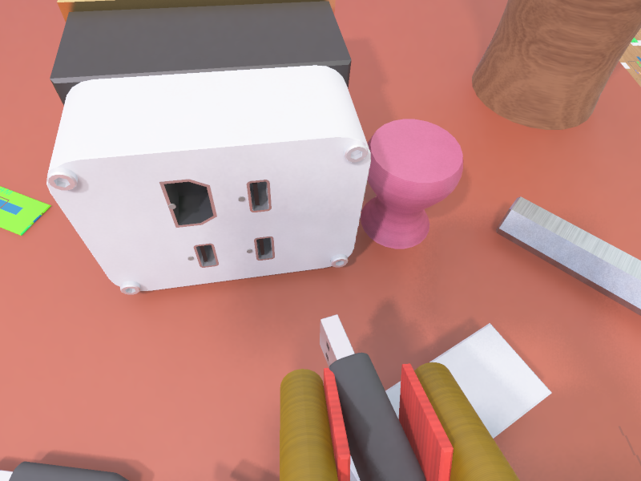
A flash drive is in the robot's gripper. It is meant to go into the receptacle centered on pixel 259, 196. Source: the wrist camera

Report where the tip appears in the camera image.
(328, 328)

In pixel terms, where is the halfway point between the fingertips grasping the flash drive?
(366, 398)

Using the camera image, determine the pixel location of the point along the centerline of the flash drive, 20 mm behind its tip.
(359, 404)

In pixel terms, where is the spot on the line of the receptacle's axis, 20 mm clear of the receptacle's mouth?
(266, 251)

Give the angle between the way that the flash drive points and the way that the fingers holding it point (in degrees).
34.6°

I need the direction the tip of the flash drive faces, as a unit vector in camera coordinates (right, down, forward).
[-0.34, -0.71, 0.62]

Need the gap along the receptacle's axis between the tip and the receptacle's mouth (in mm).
44.1 mm

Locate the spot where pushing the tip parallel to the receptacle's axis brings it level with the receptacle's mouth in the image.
(300, 196)

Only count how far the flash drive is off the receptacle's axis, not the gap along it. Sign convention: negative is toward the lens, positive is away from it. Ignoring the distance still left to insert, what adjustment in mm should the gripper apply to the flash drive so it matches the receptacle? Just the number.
-3.1

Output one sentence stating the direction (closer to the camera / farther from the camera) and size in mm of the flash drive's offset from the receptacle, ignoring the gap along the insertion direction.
The flash drive is 3.1 mm farther from the camera.

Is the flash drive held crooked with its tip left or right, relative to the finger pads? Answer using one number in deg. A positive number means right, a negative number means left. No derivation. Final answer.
-15.5

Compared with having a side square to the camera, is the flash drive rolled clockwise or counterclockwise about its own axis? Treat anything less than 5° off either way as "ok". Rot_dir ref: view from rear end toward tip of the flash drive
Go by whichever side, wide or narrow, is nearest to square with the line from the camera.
Clockwise

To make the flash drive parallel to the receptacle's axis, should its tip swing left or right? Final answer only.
Right

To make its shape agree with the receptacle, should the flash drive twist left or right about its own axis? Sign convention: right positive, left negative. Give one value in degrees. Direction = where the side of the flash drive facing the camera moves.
0.0

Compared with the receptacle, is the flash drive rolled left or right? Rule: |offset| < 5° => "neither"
neither

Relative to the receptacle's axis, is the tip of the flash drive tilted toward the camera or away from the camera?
Away

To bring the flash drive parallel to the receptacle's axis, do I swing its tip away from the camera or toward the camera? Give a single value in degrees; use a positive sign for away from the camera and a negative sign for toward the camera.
-5.3

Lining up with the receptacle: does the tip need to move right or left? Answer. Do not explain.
Left

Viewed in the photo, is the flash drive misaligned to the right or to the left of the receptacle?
Right
